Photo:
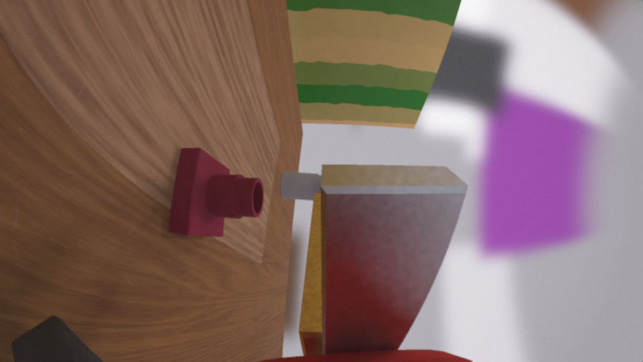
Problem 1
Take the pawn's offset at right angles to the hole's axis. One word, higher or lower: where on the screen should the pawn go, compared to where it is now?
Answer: lower
